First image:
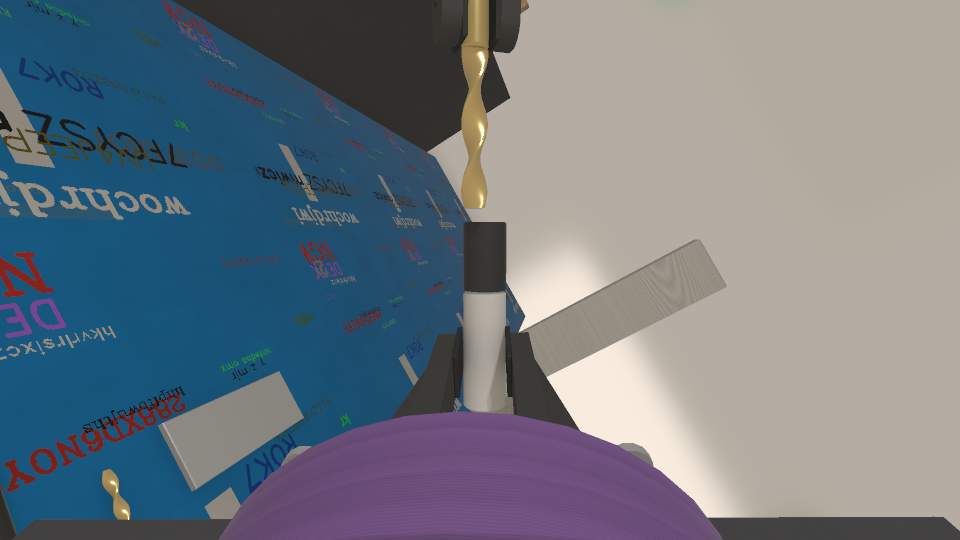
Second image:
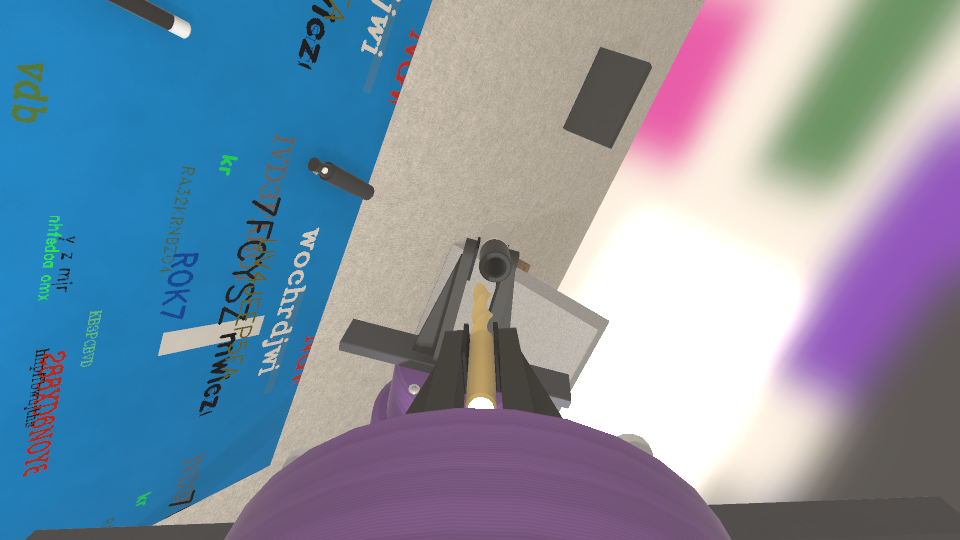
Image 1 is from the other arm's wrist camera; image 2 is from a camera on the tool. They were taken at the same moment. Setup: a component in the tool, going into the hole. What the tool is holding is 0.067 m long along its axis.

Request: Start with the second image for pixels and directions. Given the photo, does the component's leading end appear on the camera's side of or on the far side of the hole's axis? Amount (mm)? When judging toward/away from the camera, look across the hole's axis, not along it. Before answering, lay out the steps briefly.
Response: The second image: leading end at (482,289), hole at (495,267)
The first image: leading end at (474,208), hole at (484,222)
Let g be the gap along the axis, d the offset away from the second image's camera, and s the offset to the right in the second image
s ≈ -4.5 mm
In the second image it looks 7.5 mm out along the axis: 0.3 g + 0.95 d + 0.05 s = 7.5
In the first image it looks 3.4 mm out along the axis: 1.0 g + 0.01 d = 3.4
Solving: g = 3.3 mm, d = 7.1 mm
So: 7.1 mm to the far side
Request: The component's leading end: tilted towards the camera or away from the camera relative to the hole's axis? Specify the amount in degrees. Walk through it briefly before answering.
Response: Leading end at (482,289)
50 mm back along its center line: (481,364)
If it were straight, that would be at (480,362)
The difference has a component of 2.3 px away from the camera
At about 3.72 px/mm, that's 2.3 / 3.72 = 0.6 mm
Its back end leans asin(0.6 / 50) = 1° that way, so its leading end points towards the camera
So: 1 deg towards
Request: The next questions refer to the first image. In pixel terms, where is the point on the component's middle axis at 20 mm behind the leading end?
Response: (474,123)
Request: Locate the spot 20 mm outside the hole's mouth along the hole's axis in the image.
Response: (484,143)
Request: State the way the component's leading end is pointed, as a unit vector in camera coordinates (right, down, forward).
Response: [-0.01, 0.99, 0.10]
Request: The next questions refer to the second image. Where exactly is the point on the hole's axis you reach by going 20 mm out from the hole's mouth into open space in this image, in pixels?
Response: (496,287)
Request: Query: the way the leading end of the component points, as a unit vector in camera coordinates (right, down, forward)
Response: [0.01, -0.32, 0.95]
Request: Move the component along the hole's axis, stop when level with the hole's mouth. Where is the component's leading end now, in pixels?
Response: (482,286)
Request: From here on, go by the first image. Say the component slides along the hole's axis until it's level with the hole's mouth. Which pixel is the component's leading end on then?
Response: (474,221)
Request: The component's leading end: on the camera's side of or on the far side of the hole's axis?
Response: Camera's side
